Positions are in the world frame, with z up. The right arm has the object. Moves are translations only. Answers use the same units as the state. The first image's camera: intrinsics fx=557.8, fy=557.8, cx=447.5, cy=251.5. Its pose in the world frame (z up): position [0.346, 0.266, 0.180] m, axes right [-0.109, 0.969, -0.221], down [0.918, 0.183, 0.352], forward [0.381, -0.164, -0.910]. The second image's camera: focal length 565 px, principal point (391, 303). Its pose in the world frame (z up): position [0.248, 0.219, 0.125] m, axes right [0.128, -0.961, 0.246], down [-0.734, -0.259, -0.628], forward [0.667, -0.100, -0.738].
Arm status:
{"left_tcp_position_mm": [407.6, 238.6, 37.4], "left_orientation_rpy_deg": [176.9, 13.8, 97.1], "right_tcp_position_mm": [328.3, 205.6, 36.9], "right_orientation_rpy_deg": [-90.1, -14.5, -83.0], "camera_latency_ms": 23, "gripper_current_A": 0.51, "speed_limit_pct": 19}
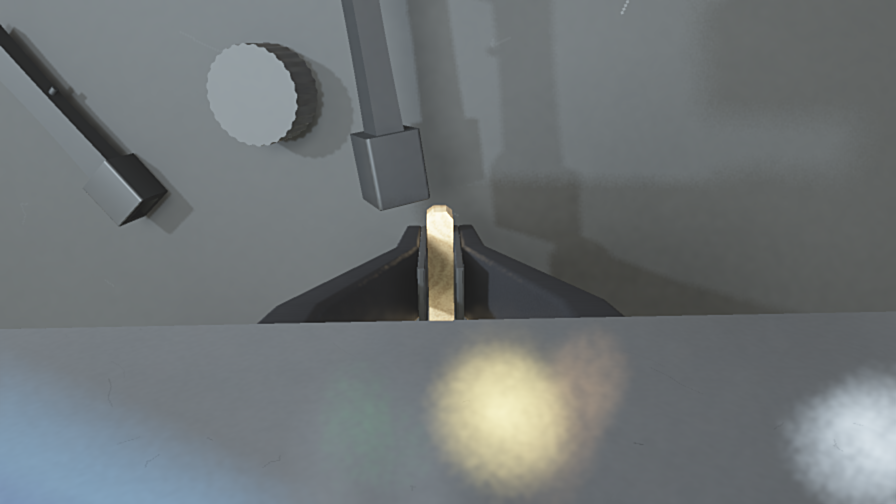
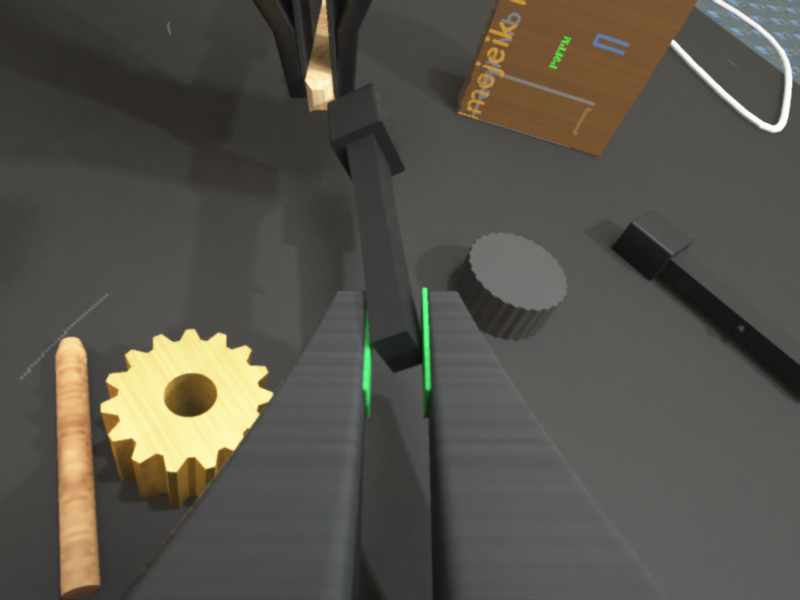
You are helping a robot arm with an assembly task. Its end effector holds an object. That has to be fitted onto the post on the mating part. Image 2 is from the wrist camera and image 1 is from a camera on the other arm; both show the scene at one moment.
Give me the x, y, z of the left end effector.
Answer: [407.6, 238.6, 37.4]
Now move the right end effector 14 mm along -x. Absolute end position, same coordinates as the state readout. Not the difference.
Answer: [314.3, 205.6, 36.9]
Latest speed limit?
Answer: 19%
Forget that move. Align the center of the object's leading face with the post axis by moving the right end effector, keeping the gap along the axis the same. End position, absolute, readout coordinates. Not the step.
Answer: [326.7, 218.2, 38.1]
